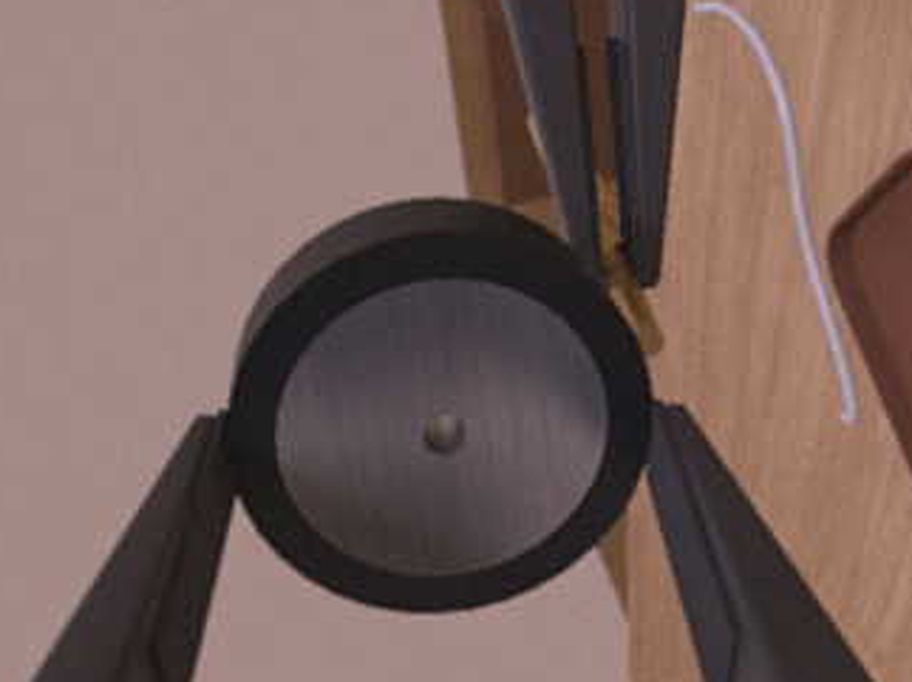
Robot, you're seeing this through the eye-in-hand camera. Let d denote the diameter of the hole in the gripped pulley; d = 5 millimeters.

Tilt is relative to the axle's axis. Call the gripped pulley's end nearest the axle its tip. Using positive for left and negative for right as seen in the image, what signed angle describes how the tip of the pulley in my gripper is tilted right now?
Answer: 5°
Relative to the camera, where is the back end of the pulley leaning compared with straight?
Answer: Toward the camera
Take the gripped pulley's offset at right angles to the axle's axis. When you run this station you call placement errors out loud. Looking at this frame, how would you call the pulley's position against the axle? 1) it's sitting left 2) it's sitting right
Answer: 1
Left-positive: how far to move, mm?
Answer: -27.9 mm
